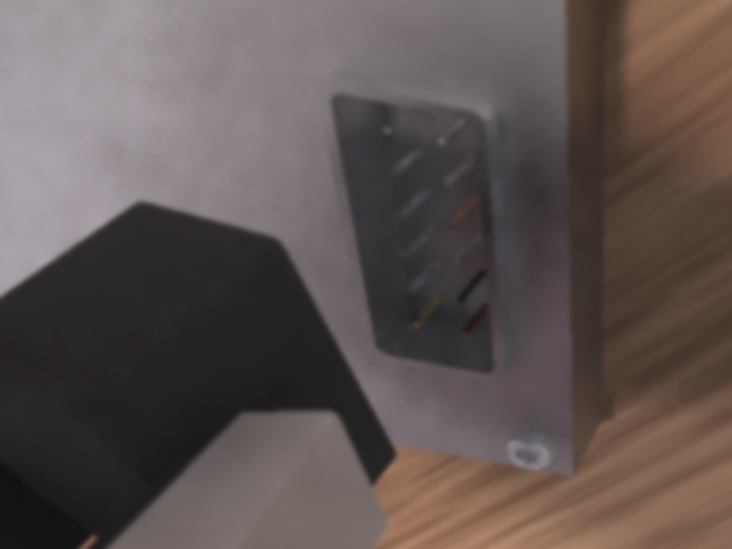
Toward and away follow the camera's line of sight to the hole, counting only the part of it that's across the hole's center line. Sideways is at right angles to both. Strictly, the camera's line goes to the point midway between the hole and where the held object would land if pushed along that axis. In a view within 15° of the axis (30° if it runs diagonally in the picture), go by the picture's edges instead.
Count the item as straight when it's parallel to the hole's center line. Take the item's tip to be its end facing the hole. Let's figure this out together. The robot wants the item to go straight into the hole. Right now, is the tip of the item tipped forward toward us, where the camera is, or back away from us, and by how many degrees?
Forward toward us, 11.6 degrees.

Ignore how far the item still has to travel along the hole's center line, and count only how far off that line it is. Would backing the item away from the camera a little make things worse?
Yes

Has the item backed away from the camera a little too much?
Yes

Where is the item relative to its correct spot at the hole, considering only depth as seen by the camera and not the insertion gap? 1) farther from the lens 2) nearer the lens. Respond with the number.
1

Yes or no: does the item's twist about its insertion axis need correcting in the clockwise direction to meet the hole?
Yes

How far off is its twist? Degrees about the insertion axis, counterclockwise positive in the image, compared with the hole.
+2.7
